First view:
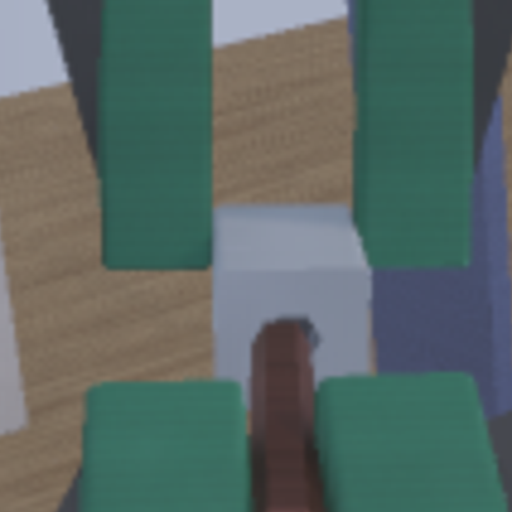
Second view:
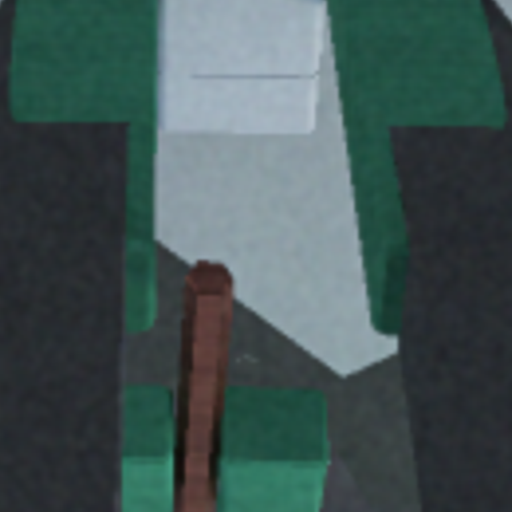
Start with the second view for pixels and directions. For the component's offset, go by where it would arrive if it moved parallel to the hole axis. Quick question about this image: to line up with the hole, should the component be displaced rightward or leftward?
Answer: It should be displaced rightward.
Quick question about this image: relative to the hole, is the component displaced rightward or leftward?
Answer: It's displaced leftward.
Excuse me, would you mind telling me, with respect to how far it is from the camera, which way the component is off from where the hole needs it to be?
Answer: Too near the camera
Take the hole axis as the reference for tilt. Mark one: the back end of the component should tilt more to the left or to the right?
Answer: right
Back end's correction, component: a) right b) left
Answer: a
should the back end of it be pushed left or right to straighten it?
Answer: right
